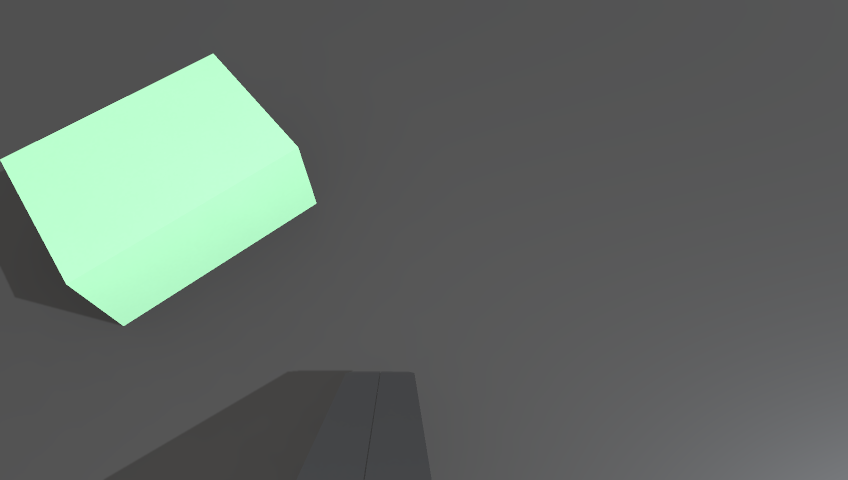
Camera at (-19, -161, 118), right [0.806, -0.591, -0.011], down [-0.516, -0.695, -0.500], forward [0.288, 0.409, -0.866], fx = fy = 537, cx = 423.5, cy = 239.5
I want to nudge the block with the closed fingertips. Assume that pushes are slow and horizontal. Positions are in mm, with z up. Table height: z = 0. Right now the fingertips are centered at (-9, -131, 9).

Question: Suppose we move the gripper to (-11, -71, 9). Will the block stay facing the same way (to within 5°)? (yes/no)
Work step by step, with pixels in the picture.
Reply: The push goes from (381, 383) to (240, 193).
In the picture, it goes mostly up.
The center of mass is at (170, 183). Projected to the push's height, it's at (175, 189).
The push's line passes right of the center of mass.
Pushing up, right of the center of mass, turns it counterclockwise.
Answer: no
